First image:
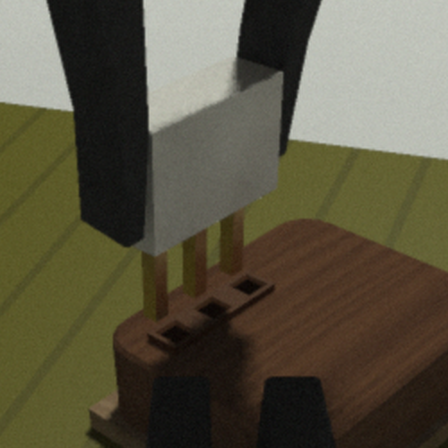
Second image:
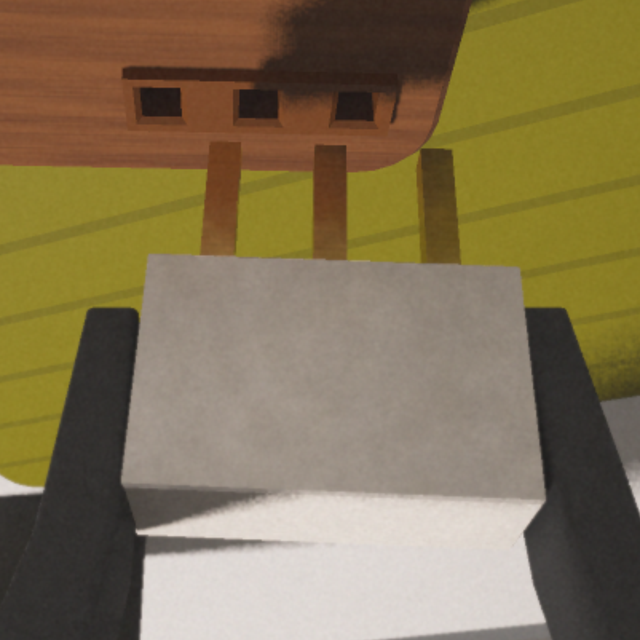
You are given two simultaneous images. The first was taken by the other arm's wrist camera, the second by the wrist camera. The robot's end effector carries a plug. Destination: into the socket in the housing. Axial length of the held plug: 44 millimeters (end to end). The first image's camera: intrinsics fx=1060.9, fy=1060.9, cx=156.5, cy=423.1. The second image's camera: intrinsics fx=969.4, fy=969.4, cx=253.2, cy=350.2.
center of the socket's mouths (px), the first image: (212, 307)
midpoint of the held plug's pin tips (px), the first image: (194, 292)
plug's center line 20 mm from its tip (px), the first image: (194, 207)
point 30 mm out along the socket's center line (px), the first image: (209, 187)
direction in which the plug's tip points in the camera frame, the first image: [0.02, 0.77, 0.63]
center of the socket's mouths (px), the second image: (259, 108)
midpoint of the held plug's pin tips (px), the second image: (329, 155)
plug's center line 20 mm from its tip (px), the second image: (328, 301)
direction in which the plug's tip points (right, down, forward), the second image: [0.04, -0.87, 0.50]
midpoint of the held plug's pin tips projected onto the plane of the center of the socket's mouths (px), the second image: (326, 95)
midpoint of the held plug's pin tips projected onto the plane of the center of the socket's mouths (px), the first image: (195, 327)

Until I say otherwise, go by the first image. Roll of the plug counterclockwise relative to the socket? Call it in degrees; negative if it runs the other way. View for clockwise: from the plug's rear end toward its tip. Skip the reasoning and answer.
1.7

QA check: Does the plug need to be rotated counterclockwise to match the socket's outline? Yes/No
No

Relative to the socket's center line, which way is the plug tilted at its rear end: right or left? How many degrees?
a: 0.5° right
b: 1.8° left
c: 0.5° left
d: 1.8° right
d

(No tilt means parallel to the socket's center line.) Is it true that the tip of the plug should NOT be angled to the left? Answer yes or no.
yes

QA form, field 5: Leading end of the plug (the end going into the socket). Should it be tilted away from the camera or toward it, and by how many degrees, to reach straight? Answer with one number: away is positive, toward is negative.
1.7°

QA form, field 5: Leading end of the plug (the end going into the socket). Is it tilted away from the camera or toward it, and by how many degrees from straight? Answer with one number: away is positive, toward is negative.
-1.7°

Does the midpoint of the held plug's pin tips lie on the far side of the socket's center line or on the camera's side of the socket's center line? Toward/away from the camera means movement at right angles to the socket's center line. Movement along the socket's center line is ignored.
camera's side

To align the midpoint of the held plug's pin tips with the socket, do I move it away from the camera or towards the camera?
away

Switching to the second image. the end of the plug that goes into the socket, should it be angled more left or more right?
left

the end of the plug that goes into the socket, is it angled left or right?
right
